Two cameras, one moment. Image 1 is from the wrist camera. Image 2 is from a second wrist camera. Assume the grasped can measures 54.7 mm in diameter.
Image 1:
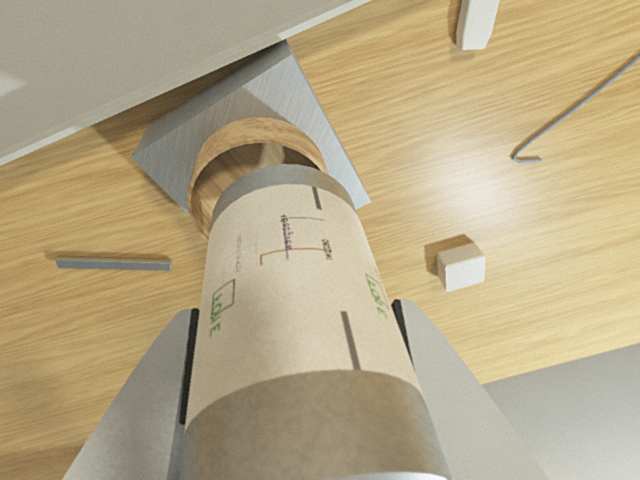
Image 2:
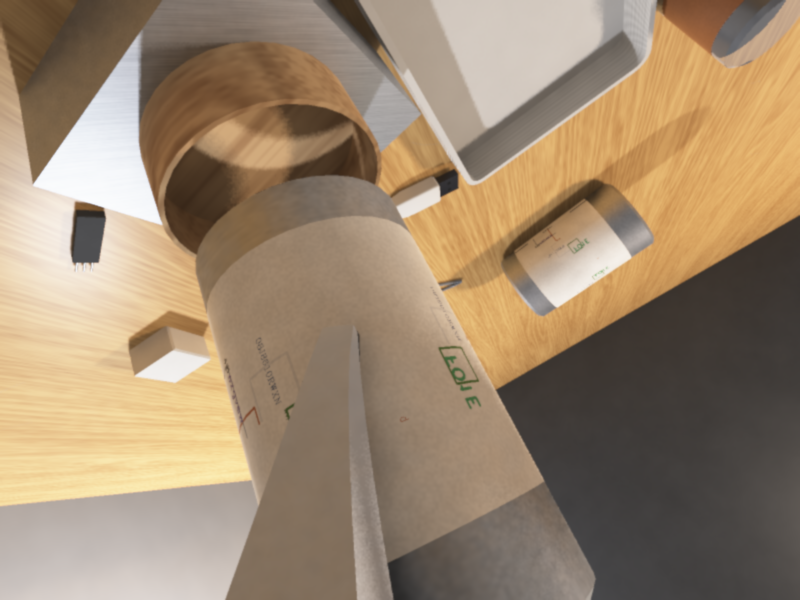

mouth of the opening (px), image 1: [263, 208]
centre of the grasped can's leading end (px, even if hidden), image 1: [285, 224]
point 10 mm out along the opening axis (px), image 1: [264, 222]
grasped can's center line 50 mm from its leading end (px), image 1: [297, 334]
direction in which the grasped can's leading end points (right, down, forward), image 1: [-0.14, -0.66, 0.74]
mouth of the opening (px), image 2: [280, 198]
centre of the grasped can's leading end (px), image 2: [302, 247]
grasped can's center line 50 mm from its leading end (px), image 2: [371, 418]
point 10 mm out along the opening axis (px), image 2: [293, 226]
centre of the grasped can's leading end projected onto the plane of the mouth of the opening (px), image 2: [288, 216]
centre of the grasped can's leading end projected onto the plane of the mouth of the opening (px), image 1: [283, 208]
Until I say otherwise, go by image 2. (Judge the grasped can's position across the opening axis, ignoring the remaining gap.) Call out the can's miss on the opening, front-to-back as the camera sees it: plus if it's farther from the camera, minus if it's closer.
+7.9 mm
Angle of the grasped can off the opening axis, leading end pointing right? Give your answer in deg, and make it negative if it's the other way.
2
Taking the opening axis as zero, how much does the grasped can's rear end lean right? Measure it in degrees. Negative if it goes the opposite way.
-2
